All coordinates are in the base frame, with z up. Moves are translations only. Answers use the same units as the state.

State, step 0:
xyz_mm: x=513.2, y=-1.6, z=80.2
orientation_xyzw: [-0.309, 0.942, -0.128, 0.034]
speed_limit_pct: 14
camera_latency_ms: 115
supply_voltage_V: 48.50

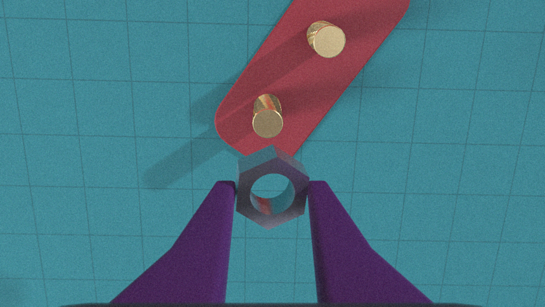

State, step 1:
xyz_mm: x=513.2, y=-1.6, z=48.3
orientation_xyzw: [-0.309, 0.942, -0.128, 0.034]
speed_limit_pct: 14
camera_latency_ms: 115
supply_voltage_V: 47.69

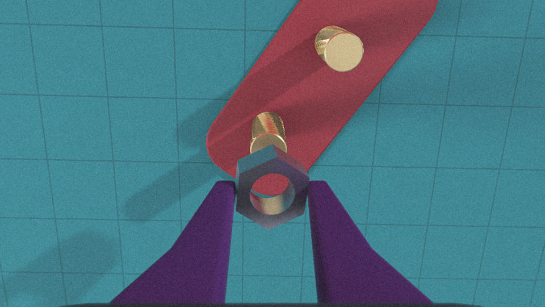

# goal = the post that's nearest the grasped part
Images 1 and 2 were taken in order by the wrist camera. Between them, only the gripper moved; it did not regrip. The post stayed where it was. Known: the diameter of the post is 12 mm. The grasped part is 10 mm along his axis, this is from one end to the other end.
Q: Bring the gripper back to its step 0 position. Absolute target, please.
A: x=513.2, y=-1.6, z=80.2
